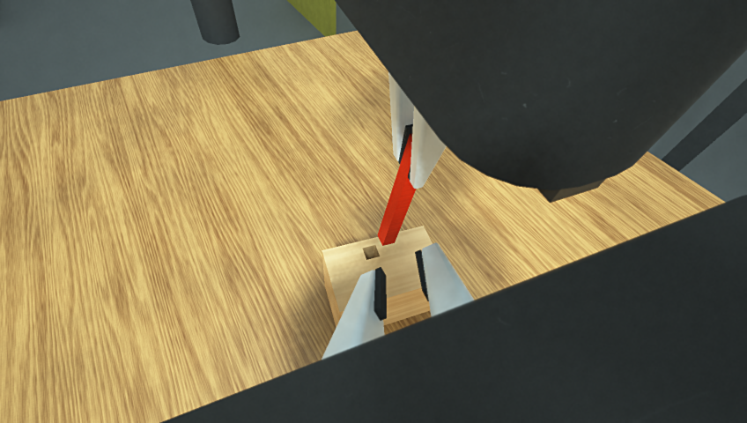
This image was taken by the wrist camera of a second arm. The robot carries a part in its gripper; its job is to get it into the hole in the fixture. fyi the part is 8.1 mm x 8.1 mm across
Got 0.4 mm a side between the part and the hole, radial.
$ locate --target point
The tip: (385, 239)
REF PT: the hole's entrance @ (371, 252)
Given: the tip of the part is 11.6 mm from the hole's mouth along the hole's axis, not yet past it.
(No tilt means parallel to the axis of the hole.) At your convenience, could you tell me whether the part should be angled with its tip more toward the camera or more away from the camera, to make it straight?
Away
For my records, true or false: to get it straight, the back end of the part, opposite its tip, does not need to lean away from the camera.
True
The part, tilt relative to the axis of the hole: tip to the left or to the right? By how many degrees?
Left, 5°
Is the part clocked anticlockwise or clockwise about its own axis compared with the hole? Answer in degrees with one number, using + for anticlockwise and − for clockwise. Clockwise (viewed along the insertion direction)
+3
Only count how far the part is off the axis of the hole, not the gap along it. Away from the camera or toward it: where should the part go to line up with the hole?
Toward it
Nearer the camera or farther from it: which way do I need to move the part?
Nearer the camera.
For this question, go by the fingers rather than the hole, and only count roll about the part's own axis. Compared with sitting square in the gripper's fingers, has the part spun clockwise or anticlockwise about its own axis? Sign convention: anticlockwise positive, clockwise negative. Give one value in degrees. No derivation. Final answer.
0
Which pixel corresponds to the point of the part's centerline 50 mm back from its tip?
(406, 181)
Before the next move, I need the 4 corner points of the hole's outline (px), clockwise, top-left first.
(362, 248), (375, 244), (380, 256), (366, 259)
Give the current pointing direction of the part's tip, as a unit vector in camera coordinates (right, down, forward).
[-0.18, 0.64, 0.75]
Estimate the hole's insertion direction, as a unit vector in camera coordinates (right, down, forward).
[-0.08, 0.61, 0.79]
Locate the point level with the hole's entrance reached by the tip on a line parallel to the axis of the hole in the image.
(383, 249)
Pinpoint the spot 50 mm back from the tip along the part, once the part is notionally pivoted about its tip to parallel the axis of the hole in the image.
(397, 183)
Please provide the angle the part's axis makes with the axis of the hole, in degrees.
6°
